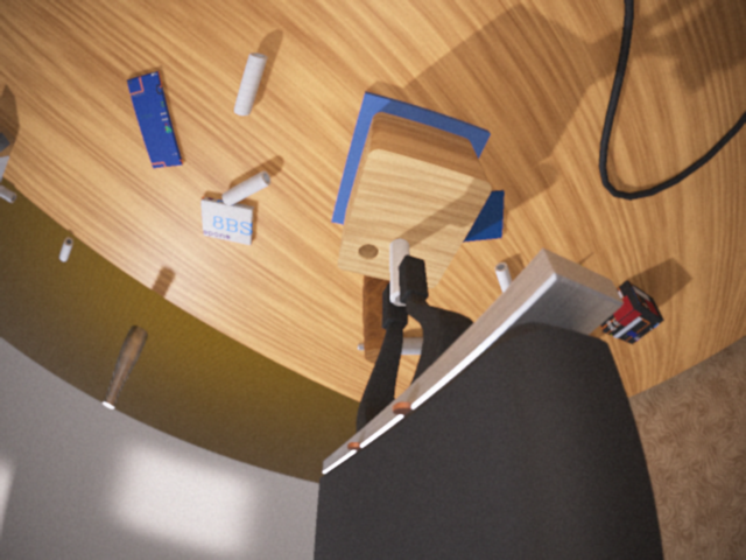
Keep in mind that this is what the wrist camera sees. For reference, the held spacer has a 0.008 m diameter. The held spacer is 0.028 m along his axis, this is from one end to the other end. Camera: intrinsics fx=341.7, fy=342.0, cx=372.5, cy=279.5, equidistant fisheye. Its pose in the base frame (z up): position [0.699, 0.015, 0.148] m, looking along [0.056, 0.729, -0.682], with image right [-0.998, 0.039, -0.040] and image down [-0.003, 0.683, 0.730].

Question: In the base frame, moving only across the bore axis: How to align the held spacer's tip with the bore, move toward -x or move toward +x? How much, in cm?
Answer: +x, 1.3 cm
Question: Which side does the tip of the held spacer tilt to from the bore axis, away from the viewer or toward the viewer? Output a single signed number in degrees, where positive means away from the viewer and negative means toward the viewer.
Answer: +0.8
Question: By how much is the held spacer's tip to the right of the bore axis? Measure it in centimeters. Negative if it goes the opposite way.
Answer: +1.3
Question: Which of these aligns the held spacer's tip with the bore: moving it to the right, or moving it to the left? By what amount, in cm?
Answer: Left, 1.3 cm
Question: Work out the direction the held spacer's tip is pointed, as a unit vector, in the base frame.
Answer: [0.02, 0.01, -1.00]
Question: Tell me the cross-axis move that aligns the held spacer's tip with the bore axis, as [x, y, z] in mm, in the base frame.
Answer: [12.7, 3.8, 0.0]
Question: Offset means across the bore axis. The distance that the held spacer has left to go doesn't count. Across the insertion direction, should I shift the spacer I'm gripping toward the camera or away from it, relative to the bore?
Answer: I should shift it away from the camera.
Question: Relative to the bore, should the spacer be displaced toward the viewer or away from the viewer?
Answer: Away from the viewer
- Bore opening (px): [368, 252]
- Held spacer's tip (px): [399, 246]
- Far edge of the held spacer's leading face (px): [399, 253]
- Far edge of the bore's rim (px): [369, 259]
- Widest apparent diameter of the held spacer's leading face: 20 px
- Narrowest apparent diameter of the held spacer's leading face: 15 px
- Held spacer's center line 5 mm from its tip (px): [400, 254]
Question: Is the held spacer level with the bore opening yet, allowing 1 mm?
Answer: Yes
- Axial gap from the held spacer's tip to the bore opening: 0.1 cm
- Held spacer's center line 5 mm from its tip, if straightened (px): [399, 254]
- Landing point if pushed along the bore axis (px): [399, 245]
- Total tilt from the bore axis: 1.2°
